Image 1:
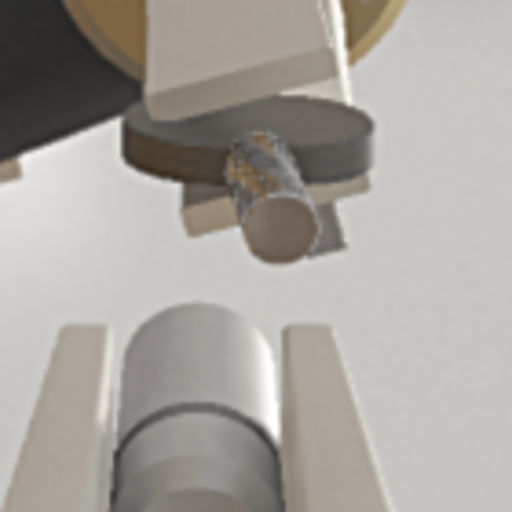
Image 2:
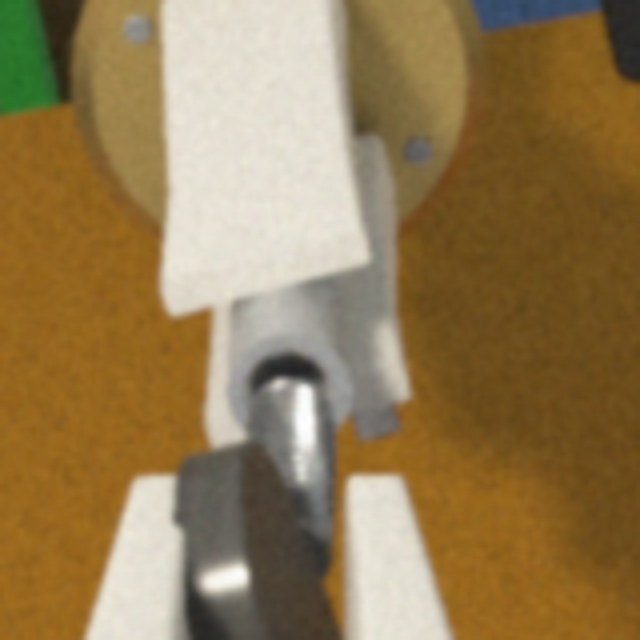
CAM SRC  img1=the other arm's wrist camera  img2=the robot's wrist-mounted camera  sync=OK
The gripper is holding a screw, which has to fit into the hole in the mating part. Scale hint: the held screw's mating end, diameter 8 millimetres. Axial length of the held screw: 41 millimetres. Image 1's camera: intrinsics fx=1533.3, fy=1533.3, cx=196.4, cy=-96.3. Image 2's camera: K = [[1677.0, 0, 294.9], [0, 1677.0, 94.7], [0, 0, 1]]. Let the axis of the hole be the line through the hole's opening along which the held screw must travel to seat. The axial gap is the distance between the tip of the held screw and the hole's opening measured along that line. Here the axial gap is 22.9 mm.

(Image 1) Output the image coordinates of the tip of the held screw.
[282, 230]
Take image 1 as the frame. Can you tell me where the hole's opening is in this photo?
[196, 371]
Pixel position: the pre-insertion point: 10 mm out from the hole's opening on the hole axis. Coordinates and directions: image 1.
[196, 314]
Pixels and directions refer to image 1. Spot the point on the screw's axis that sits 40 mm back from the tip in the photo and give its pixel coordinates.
[240, 114]
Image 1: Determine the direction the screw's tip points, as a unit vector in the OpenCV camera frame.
[0.08, 0.15, -0.99]
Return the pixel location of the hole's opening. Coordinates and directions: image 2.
[289, 393]
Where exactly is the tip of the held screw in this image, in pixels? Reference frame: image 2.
[291, 415]
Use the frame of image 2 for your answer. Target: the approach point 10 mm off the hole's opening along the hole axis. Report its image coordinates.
[290, 438]
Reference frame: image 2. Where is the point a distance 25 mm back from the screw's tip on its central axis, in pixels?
[280, 595]
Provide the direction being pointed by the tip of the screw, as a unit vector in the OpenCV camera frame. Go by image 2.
[0.03, -0.36, 0.93]
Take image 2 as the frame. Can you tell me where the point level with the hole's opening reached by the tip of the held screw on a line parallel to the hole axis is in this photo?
[288, 313]
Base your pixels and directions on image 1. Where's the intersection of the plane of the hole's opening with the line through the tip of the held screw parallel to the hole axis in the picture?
[296, 346]
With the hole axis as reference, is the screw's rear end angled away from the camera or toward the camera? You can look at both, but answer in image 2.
Away
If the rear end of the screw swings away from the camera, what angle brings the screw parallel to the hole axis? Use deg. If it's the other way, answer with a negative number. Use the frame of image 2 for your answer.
-5
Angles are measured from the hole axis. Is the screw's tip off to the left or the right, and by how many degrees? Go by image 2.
The right, 3°
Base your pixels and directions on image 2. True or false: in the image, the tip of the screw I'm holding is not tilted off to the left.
True
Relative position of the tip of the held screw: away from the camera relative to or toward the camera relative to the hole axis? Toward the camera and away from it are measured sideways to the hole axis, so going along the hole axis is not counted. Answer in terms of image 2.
Toward
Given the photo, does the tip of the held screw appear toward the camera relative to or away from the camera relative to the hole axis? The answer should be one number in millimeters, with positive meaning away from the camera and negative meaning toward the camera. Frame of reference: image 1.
-2
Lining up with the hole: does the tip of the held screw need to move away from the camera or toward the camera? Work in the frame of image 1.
Away
